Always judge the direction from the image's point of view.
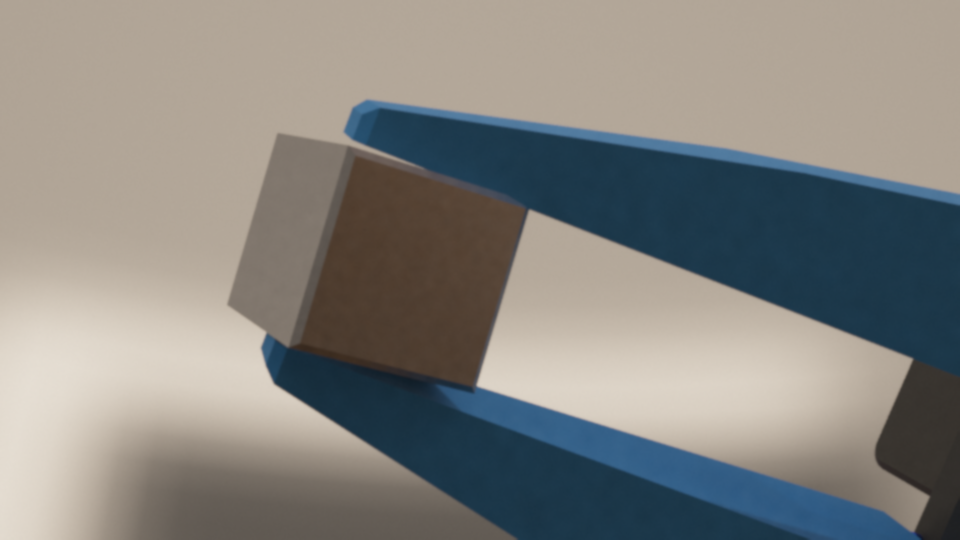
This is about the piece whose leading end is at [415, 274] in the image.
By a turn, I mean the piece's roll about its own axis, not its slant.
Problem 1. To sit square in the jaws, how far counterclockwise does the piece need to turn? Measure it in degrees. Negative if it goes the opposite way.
-3
